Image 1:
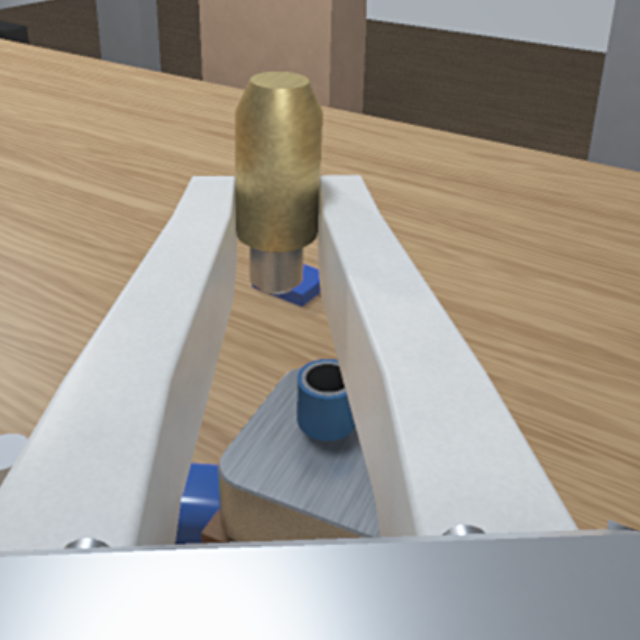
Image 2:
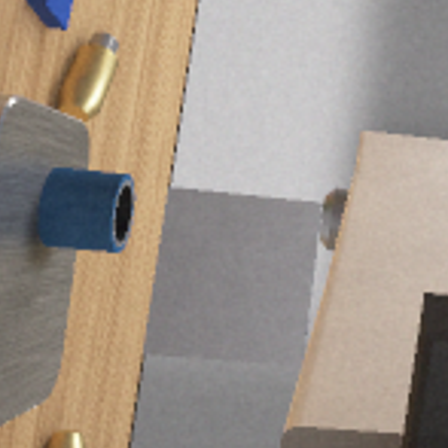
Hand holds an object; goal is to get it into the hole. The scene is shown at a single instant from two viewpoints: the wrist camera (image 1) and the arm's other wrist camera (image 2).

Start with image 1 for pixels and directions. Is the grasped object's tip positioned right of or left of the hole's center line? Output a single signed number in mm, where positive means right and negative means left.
-13.8
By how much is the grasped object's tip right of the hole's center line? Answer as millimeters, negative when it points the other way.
-13.8
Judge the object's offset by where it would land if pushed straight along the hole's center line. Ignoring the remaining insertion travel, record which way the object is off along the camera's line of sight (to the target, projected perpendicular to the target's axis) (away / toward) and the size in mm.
Toward, 21.5 mm
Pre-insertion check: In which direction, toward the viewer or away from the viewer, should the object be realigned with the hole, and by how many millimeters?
Away from the viewer, 21.5 mm
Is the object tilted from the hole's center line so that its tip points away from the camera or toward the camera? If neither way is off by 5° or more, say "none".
none
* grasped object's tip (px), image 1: (276, 283)
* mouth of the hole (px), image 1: (327, 378)
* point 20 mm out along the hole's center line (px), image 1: (329, 319)
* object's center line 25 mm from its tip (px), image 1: (277, 188)
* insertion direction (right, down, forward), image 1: [-0.02, 0.92, 0.40]
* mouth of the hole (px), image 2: (123, 213)
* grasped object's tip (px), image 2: (322, 217)
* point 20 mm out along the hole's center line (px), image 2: (215, 222)
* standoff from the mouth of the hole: 44.6 mm
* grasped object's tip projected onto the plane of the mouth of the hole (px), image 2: (90, 193)
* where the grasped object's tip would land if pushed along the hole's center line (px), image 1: (276, 431)
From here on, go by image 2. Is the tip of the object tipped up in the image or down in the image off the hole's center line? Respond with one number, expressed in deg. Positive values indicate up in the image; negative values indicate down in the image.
1
